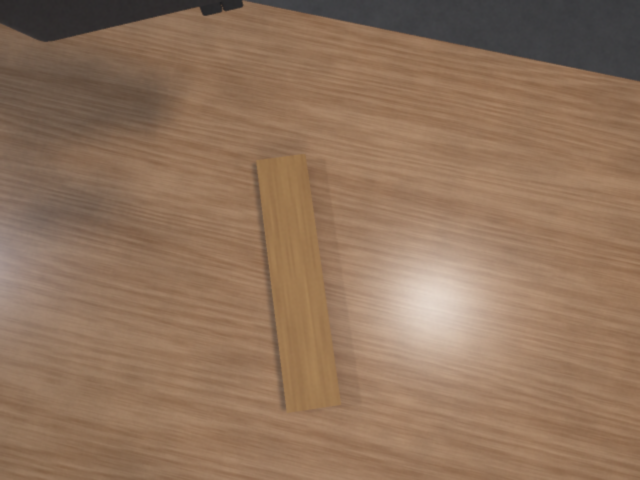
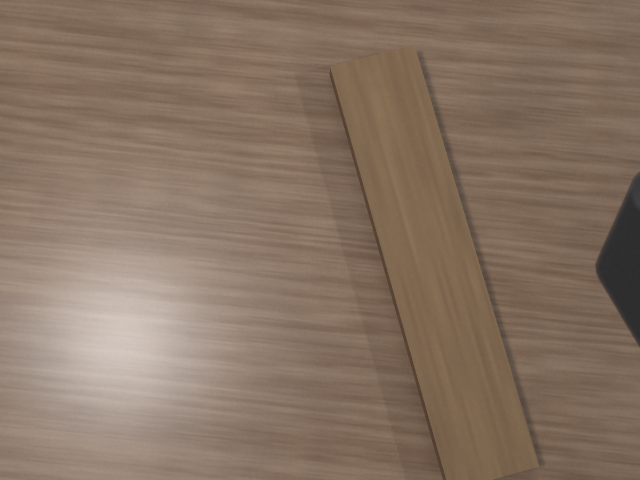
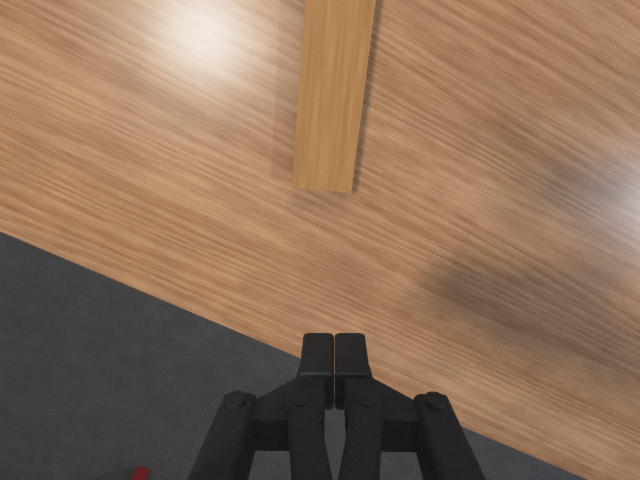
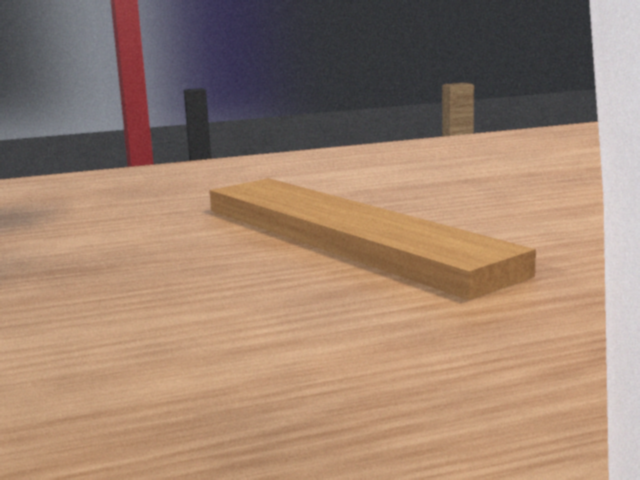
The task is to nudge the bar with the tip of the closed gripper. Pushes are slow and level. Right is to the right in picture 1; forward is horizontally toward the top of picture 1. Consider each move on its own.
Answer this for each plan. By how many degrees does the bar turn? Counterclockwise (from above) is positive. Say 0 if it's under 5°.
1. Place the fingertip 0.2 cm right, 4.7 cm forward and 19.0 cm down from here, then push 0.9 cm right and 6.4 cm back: 0
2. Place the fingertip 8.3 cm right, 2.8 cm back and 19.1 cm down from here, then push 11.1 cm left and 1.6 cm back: 33
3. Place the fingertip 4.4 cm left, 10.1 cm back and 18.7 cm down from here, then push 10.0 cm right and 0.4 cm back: -19
